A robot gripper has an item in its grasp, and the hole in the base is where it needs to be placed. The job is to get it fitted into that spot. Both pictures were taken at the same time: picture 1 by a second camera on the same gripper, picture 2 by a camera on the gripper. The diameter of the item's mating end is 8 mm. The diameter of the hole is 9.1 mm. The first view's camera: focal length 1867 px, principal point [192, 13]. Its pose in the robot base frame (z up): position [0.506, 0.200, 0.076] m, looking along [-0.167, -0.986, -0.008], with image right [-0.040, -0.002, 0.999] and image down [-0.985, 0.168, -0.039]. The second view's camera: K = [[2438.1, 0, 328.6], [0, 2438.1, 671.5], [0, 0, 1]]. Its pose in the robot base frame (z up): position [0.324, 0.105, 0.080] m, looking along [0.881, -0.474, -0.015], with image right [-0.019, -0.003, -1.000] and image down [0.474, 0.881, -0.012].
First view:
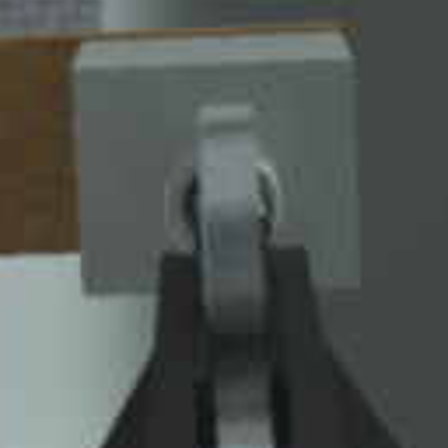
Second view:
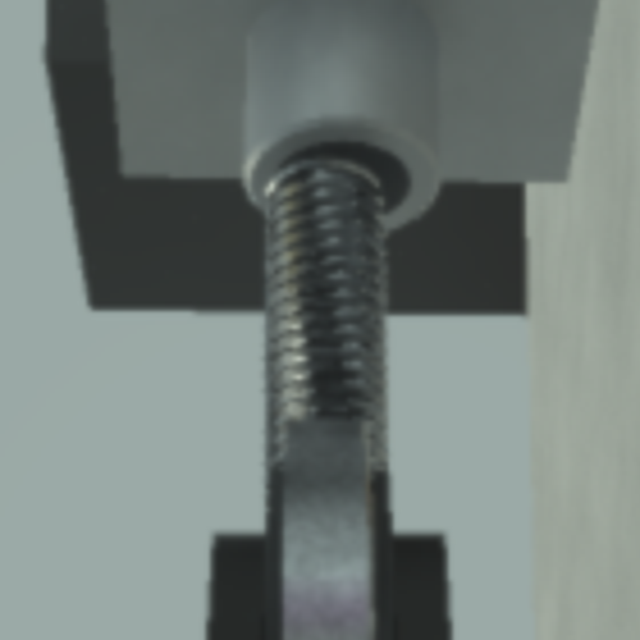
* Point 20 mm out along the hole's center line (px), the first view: [225, 250]
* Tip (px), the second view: [324, 191]
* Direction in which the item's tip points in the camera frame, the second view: [-0.01, -0.91, 0.42]
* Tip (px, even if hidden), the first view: [233, 201]
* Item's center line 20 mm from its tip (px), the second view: [326, 454]
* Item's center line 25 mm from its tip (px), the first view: [234, 254]
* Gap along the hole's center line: 0 mm
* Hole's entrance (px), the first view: [222, 206]
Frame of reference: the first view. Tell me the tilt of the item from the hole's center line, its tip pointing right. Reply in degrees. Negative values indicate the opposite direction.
+1
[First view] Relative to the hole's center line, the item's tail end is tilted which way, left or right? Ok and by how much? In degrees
1° left
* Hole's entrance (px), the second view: [342, 183]
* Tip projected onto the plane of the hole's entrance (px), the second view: [324, 188]
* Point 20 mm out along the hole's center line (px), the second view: [342, 445]
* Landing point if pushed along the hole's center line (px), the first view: [233, 201]
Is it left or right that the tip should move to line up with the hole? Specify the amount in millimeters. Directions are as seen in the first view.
1 mm left
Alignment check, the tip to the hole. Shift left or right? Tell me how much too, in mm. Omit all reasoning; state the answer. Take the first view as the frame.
1 mm left
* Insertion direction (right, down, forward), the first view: [0.00, -0.12, 0.99]
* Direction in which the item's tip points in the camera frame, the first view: [0.02, -0.11, 0.99]
